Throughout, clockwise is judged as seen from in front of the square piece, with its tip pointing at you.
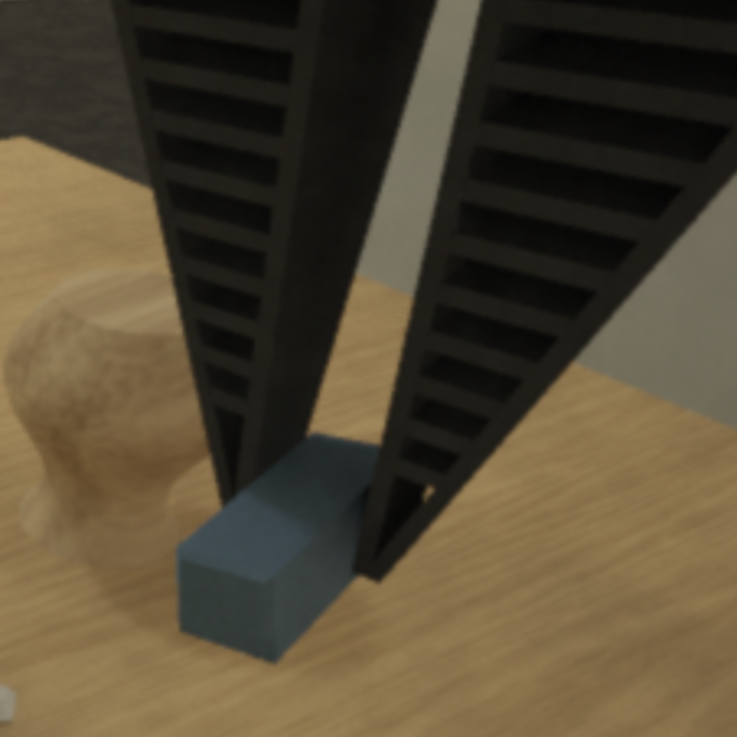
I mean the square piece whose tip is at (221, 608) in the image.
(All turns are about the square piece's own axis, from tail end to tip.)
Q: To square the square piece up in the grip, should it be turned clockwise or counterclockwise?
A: Clockwise
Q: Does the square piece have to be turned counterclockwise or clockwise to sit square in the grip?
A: Clockwise
